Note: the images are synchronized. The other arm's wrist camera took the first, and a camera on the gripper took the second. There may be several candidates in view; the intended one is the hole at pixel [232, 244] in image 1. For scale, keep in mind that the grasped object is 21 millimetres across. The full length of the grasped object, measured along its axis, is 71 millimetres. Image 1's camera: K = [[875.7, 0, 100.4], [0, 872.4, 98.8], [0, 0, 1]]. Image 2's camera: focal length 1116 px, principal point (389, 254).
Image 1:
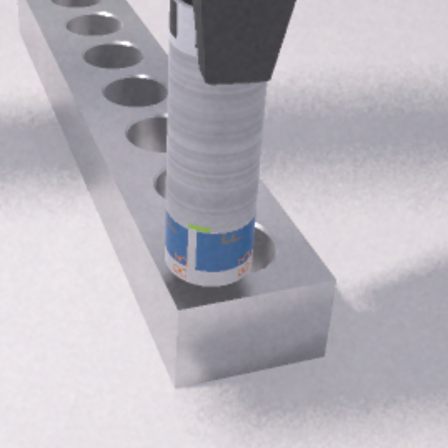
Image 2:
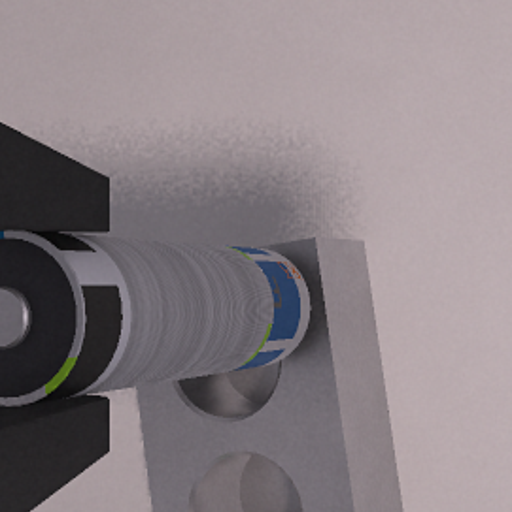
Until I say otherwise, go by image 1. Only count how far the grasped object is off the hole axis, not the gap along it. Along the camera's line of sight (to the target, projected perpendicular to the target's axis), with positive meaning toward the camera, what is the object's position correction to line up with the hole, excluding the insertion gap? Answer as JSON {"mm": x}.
{"mm": -12}
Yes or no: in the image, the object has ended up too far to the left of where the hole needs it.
Yes
